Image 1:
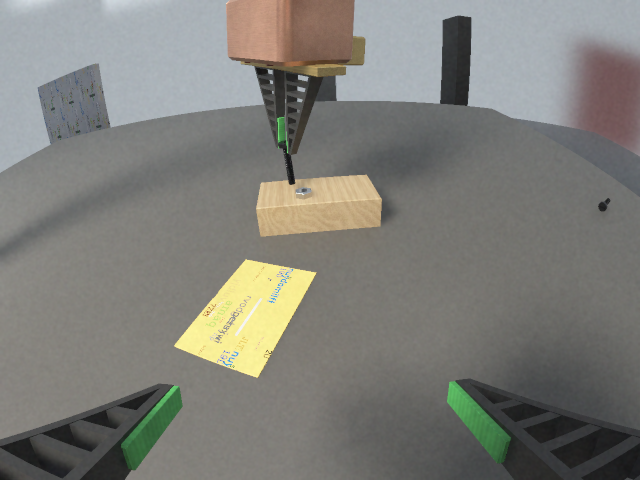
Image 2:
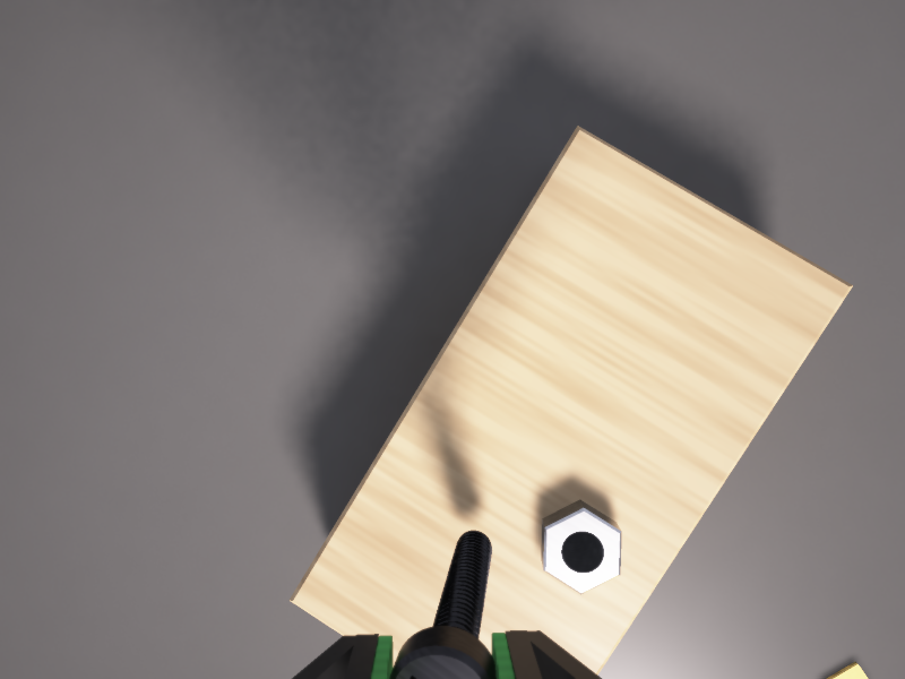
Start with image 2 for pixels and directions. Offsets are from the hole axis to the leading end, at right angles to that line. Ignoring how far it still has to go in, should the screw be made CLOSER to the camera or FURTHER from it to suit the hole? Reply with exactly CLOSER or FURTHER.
FURTHER

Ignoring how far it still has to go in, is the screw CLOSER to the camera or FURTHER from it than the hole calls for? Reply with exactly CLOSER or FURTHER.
CLOSER

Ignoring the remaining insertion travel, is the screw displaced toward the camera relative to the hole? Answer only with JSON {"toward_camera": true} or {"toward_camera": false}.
{"toward_camera": true}

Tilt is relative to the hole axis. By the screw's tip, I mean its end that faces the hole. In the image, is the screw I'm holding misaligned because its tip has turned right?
Yes

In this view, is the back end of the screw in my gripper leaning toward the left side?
Yes

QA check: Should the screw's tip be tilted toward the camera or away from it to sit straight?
The tip should be tilted 3° away from the camera.

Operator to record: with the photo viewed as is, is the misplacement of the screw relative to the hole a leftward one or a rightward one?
Leftward

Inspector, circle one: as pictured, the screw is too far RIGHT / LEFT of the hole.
Left
